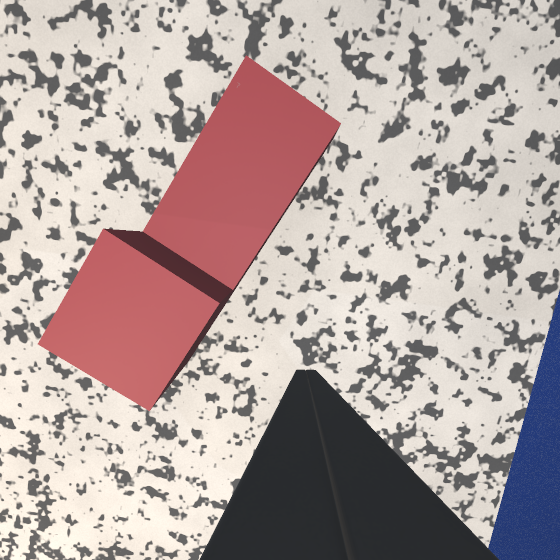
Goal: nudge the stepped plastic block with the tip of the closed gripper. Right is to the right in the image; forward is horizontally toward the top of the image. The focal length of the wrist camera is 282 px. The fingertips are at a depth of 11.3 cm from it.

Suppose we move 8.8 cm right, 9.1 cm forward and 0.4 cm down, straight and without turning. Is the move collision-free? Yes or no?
Yes

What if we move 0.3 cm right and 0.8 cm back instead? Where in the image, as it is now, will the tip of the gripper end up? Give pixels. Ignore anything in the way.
[313, 392]

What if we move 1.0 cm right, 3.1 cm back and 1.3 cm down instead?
[324, 426]

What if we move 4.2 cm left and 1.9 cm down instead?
[213, 355]
